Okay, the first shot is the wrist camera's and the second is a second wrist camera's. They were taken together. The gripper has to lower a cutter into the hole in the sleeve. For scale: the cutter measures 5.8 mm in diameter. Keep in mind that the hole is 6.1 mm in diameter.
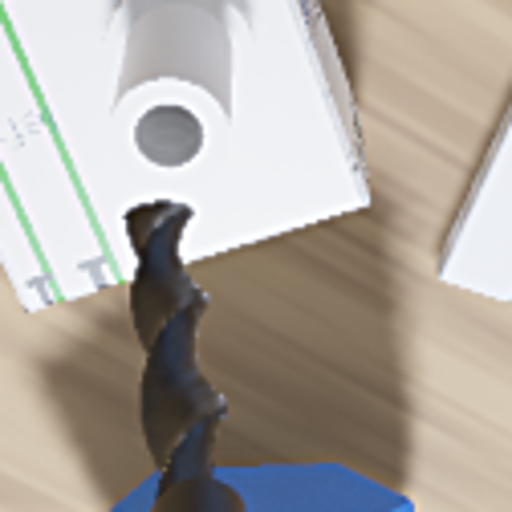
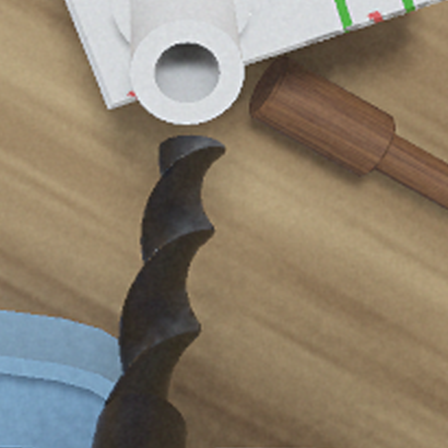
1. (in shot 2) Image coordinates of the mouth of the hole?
[187, 72]

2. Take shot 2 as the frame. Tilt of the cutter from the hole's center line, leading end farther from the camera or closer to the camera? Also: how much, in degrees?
farther, 0.5°

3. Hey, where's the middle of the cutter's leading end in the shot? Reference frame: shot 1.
[159, 214]

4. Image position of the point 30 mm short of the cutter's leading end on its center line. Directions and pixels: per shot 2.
[158, 338]

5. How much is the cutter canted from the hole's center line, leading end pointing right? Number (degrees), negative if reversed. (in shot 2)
6.3

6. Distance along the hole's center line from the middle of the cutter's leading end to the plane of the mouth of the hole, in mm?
15.8 mm

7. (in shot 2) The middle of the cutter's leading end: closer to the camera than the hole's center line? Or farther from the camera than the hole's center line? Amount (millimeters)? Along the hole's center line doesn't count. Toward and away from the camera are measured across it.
farther, 0.2 mm

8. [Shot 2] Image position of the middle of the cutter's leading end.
[192, 148]

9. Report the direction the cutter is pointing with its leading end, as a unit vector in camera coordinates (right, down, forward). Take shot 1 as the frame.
[-0.12, -0.42, 0.90]

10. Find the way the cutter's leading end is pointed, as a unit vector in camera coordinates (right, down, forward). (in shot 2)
[0.10, -0.43, 0.90]

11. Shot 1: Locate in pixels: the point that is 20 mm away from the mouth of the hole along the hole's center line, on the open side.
[156, 240]

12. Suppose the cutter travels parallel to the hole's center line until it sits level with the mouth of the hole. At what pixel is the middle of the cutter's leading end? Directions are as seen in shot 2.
[186, 74]

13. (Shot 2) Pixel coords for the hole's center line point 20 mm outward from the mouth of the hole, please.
[194, 169]

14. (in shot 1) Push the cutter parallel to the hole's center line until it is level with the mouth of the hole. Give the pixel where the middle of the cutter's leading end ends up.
[169, 134]

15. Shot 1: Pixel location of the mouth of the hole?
[168, 135]

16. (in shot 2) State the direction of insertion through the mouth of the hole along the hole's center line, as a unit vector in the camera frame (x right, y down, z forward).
[-0.01, -0.43, 0.90]

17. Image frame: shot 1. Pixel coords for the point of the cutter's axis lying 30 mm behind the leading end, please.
[185, 418]
